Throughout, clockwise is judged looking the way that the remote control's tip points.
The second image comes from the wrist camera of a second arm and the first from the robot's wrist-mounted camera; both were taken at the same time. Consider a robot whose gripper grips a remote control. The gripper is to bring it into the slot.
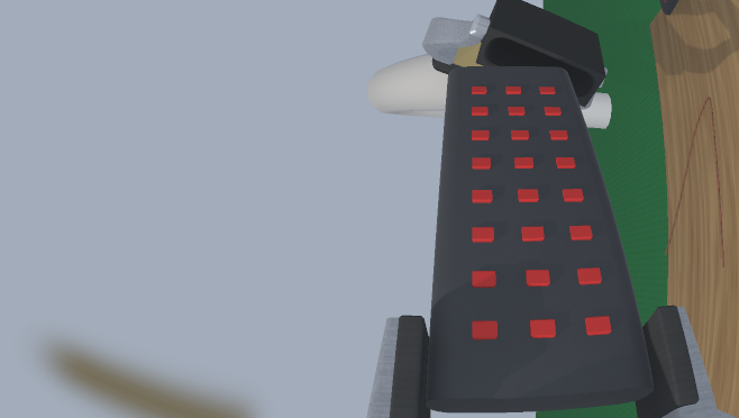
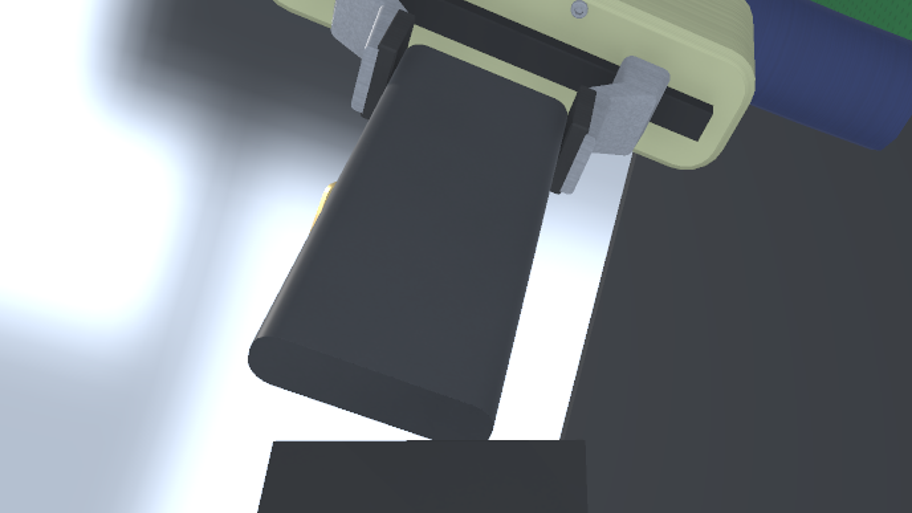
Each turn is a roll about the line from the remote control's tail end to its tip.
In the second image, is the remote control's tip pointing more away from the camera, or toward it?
Toward
